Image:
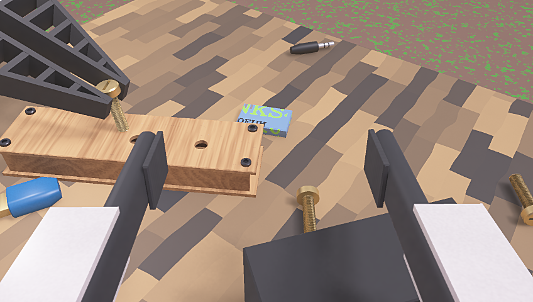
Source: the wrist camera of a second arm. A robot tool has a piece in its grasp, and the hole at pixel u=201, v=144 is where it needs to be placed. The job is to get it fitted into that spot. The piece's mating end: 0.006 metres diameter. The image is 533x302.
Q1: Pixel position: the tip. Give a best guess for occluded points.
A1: (123, 129)
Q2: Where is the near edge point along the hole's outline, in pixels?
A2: (202, 149)
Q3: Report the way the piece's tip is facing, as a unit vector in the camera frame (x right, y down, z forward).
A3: [0.09, 0.73, 0.68]
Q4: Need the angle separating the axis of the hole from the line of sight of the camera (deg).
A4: 49°
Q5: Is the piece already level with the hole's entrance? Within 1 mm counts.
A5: yes
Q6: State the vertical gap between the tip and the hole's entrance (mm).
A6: 0.4 mm
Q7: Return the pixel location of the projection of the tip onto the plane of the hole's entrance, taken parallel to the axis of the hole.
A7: (124, 129)
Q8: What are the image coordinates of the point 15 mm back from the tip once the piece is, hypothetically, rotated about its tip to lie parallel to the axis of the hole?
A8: (117, 106)
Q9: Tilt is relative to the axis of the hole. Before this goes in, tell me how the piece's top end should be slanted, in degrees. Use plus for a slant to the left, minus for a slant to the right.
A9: -6°
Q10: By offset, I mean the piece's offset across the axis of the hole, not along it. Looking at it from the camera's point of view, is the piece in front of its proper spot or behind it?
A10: behind
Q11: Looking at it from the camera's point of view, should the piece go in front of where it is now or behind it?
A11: front
